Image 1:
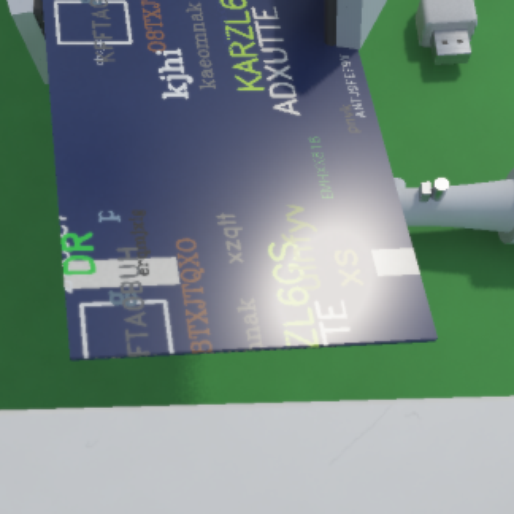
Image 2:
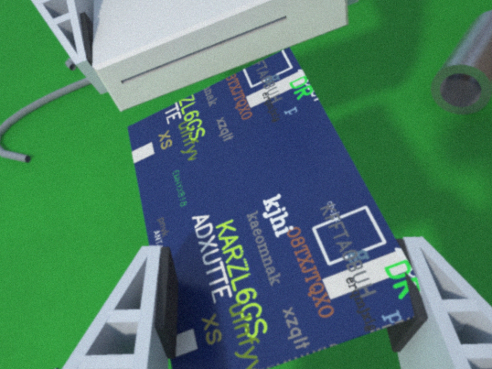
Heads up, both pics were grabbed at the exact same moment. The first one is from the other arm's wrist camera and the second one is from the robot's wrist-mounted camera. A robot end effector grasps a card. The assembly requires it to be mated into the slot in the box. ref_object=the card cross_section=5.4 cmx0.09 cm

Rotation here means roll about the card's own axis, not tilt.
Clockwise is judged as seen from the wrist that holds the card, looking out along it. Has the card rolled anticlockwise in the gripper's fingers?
yes
